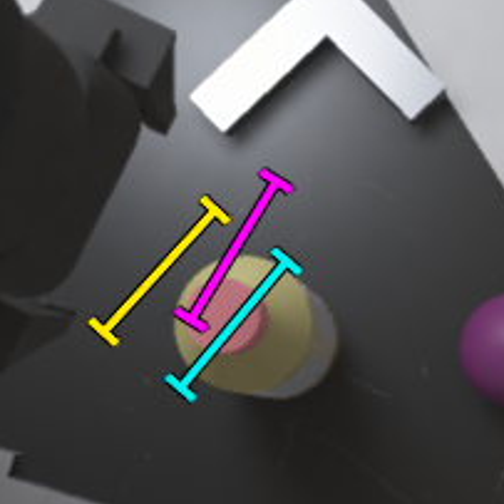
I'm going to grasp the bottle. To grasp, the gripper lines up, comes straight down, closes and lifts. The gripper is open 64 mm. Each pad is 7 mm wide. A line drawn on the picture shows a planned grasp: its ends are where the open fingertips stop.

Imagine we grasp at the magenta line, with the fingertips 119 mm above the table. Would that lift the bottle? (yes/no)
no
